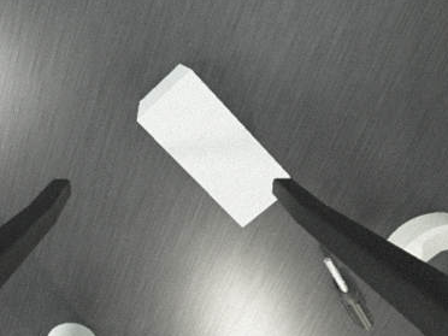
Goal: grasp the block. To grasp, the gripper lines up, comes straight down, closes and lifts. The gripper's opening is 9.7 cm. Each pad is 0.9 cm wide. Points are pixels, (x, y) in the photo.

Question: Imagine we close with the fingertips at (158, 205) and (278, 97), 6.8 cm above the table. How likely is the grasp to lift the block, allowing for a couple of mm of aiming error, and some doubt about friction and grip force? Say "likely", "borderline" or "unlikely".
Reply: borderline
